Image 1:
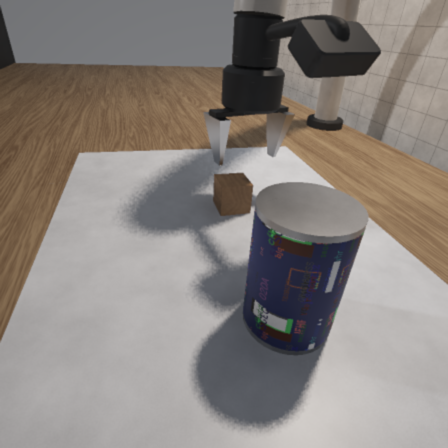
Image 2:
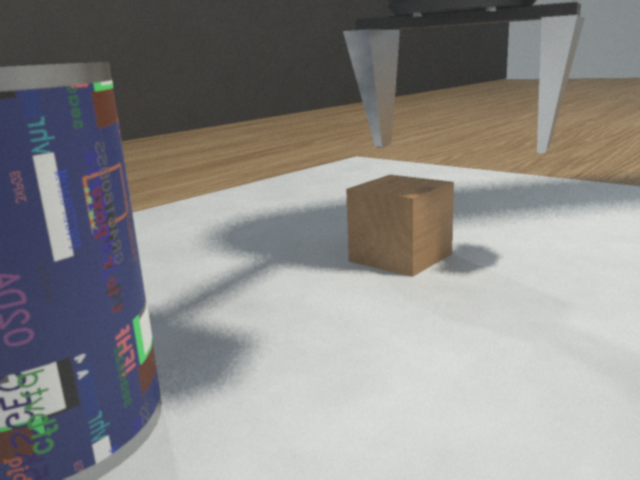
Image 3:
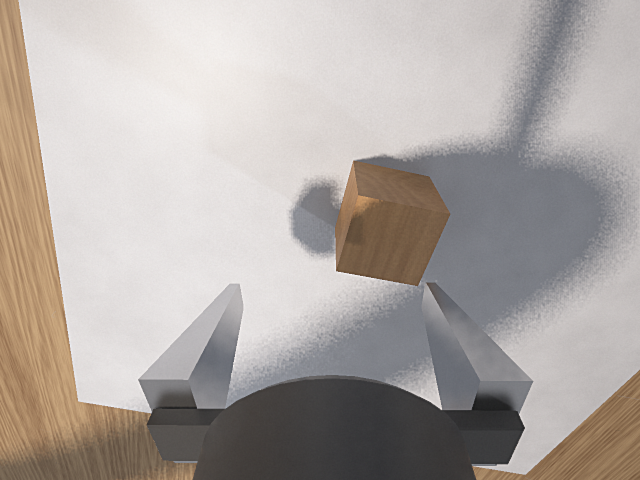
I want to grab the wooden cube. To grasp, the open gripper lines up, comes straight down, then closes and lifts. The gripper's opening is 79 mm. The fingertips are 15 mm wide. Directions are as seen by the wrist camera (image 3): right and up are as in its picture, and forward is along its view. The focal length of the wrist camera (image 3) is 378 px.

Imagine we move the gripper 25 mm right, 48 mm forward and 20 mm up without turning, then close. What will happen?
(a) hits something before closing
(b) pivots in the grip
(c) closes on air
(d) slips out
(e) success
e

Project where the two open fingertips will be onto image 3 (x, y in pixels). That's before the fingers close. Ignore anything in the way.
[302, 247] and [443, 246]

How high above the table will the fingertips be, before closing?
6 mm
